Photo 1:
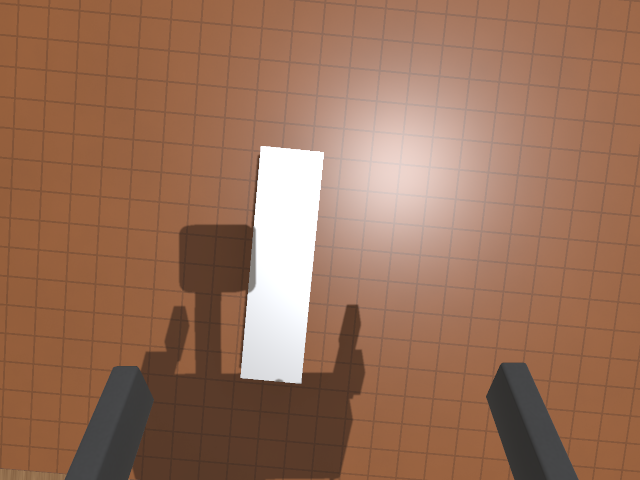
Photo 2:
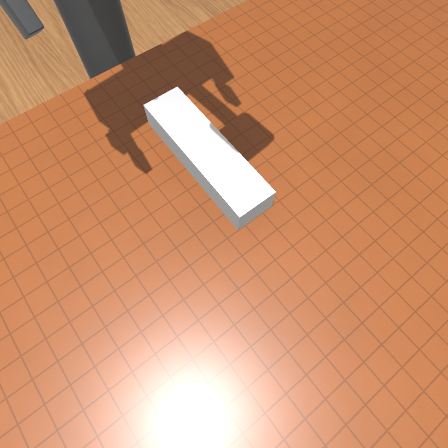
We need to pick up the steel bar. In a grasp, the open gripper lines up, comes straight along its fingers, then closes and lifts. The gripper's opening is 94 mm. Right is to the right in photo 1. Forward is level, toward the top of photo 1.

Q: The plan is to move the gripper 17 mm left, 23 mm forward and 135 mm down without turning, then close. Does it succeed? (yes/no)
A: yes

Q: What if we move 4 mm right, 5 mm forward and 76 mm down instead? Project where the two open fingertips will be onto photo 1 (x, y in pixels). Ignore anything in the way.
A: (223, 302) and (431, 301)

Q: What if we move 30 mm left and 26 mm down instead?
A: (89, 351) and (371, 348)

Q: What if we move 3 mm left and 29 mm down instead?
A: (173, 348) and (448, 345)

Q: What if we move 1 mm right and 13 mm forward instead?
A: (148, 337) and (495, 334)

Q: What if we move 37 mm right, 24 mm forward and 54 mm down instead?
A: (293, 267) and (529, 265)

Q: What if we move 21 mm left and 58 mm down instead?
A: (153, 325) and (382, 323)

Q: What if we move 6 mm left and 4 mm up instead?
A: (119, 388) and (475, 385)
